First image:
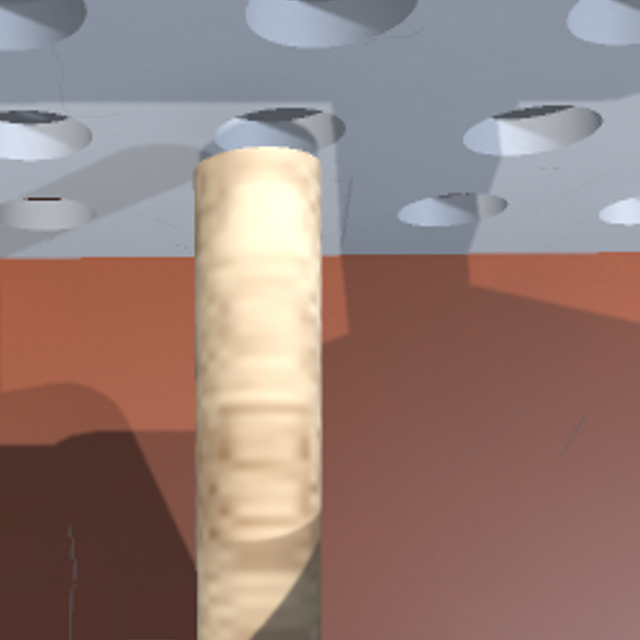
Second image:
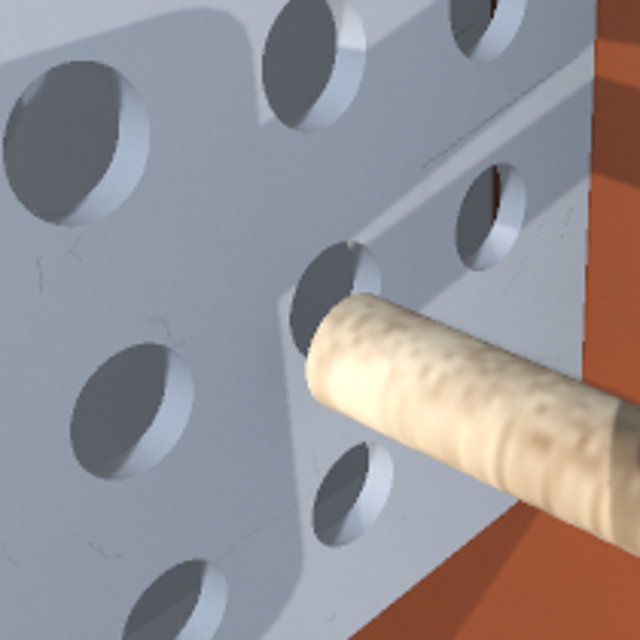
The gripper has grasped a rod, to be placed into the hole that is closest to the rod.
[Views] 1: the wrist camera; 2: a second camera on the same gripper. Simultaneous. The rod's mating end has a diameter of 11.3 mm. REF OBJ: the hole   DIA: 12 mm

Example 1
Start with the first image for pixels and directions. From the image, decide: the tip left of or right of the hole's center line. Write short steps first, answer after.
Tip at (256, 170), hole at (279, 134)
Gap along the axis ≈ 4.2 mm
Pushed straight in, it lands at (256, 122)
Its miss has a component of 22.9 px left
Scale that way ≈ 11.15 px/mm
Offset = 22.9 / 11.15 = 2.1 mm
Answer: Left

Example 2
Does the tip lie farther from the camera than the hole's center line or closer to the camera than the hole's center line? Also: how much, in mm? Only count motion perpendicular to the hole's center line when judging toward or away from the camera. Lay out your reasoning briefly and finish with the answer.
The first image: tip at (256, 170), hole at (279, 134)
The second image: tip at (351, 351), hole at (337, 302)
Let g be the gap along the axis, d the offset away from the first image's camera, and s the offset to the right in the first image
s ≈ -2.1 mm
In the first image it looks 2.8 mm out along the axis: 0.94 g + 0.35 d = 2.8
In the second image it looks 3.6 mm across the axis (down is positive): -0.74 d - 0.67 s = 3.6
Solving: g = 4.1 mm, d = -3.0 mm
Answer: Closer, 3.0 mm
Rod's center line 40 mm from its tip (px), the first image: (258, 617)
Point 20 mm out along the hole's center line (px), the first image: (280, 354)
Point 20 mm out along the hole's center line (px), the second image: (504, 374)
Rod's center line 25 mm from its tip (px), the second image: (570, 449)
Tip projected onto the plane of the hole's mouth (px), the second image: (318, 336)

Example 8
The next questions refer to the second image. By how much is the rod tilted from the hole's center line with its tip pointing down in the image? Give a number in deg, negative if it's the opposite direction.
0

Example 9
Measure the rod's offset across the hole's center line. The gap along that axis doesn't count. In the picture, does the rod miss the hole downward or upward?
It misses downward in the picture.

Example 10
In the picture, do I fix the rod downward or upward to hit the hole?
Fix it upward in the picture.
